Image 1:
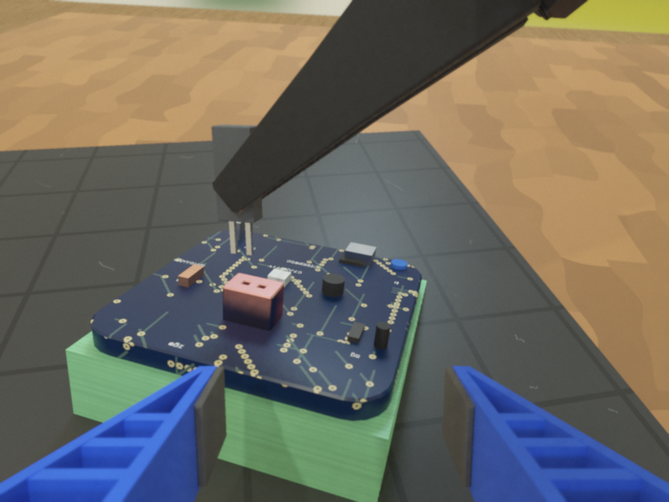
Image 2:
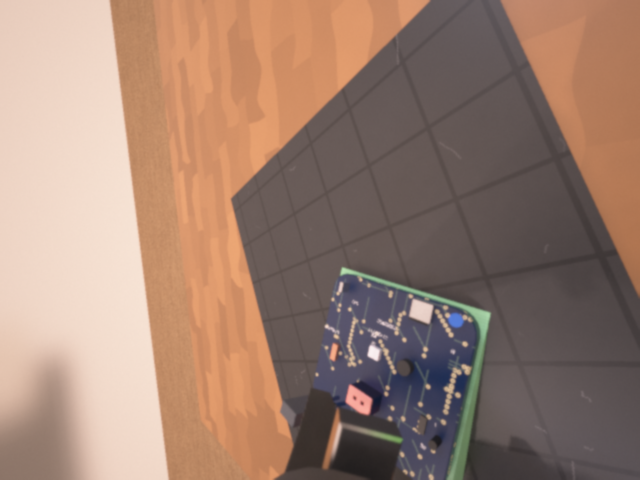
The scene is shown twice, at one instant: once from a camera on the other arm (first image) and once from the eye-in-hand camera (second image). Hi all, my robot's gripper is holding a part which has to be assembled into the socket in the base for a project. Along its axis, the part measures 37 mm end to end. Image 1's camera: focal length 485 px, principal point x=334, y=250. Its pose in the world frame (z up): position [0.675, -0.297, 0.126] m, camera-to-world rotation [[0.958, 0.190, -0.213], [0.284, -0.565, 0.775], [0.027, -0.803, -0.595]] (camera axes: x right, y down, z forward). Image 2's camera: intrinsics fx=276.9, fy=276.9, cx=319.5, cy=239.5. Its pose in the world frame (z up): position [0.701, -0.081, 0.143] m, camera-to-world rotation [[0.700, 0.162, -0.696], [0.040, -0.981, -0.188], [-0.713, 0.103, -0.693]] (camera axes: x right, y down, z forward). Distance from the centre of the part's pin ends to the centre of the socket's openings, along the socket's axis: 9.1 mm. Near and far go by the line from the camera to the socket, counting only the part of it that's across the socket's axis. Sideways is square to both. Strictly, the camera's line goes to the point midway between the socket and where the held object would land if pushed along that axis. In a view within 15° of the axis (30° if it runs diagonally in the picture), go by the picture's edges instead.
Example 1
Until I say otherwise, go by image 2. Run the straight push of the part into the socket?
Not yet. Swing the part's rear end 7° toward the bottom of the picture, pivoting on its tip. Shift the part 3.6 mm toward the bottom of the picture and 2.5 mm to the near side. Then slide it straight in.
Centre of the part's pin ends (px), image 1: x=242, y=253
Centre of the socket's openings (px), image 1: x=254, y=284
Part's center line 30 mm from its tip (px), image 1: x=236, y=150
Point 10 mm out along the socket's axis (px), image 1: x=255, y=254
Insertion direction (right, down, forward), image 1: [-0.09, 0.91, 0.40]
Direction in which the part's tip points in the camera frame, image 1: [-0.01, 0.95, 0.32]
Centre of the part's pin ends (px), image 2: x=342, y=400
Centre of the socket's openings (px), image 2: x=358, y=401
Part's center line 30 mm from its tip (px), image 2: x=298, y=410
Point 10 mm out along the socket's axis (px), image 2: x=347, y=406
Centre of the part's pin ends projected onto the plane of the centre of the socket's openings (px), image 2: x=352, y=395
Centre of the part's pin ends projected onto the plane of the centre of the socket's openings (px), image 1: x=241, y=280
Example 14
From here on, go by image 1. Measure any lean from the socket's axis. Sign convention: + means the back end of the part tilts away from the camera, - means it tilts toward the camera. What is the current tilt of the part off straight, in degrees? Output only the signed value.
+6
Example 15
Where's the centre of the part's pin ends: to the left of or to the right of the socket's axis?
Left
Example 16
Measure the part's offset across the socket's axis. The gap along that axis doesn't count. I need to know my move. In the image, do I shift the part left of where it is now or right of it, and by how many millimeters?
Right of it, 3.7 mm
